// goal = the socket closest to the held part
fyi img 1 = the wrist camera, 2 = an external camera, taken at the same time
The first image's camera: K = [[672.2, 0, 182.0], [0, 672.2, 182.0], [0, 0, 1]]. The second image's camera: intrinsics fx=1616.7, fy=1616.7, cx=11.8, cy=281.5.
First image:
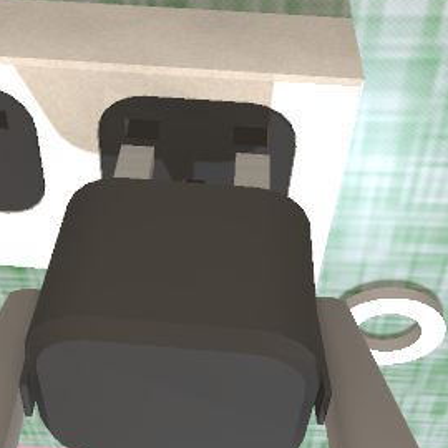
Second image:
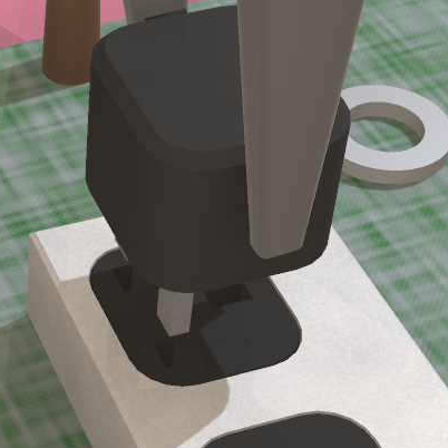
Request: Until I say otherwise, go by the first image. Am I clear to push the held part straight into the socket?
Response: Yes. It's lined up and straight, so slide it straight in.
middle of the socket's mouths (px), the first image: (194, 168)
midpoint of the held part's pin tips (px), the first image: (193, 192)
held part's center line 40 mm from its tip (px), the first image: (174, 362)
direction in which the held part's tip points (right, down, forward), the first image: [0.09, -0.66, 0.74]
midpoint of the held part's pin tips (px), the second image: (195, 275)
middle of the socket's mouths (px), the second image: (193, 303)
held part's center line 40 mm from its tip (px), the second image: (214, 113)
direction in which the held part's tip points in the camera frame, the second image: [-0.01, 0.72, 0.69]
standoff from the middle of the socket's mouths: 7.4 mm
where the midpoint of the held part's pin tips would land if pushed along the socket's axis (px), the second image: (192, 302)
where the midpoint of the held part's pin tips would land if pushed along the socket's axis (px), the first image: (196, 168)
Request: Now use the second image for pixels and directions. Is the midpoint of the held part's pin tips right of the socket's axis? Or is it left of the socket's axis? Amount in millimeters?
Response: left, 0.2 mm
